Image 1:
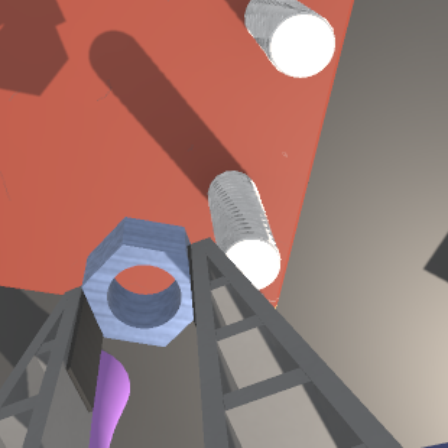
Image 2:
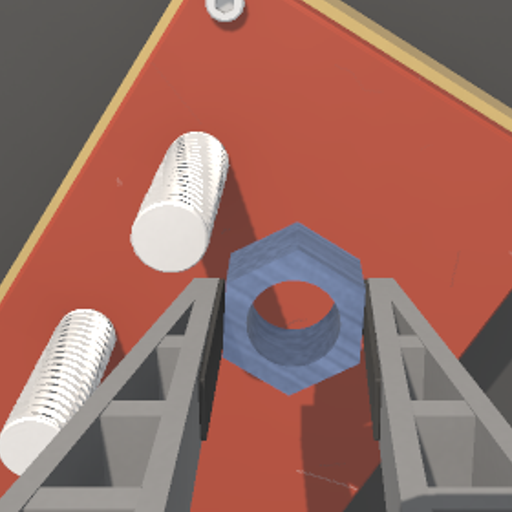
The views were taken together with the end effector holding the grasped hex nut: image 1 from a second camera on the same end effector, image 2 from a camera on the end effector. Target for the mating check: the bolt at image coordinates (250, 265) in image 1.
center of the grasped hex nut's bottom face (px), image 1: x=145, y=265
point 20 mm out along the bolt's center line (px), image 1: x=271, y=345
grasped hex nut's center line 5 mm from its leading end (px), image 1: x=144, y=283
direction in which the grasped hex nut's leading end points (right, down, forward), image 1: [0.00, -0.32, 0.95]
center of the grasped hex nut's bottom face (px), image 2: x=293, y=289
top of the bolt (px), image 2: x=169, y=238
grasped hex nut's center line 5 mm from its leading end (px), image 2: x=293, y=309
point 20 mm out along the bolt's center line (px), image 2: x=138, y=325
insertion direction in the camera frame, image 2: [-0.01, -0.24, 0.97]
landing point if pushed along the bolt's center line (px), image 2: x=293, y=288
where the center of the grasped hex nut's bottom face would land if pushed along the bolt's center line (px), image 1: x=145, y=263
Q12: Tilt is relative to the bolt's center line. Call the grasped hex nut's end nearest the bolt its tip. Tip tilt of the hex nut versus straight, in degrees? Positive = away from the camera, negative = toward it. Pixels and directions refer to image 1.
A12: -2°
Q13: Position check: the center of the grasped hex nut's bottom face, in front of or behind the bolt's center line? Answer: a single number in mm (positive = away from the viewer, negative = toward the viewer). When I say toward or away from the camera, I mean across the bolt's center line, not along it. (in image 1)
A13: -2
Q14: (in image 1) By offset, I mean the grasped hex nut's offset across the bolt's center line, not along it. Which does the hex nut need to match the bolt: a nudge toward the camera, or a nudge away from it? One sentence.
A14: It needs a nudge away from the camera.
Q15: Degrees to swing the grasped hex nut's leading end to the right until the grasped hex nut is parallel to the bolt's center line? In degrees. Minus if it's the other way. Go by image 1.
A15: 0
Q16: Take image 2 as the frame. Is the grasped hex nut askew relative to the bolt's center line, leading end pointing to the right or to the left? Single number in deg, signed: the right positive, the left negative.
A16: -1
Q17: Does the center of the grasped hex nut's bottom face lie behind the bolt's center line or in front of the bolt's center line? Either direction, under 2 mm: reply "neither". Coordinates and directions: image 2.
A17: behind
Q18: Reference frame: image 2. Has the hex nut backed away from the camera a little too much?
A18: Yes
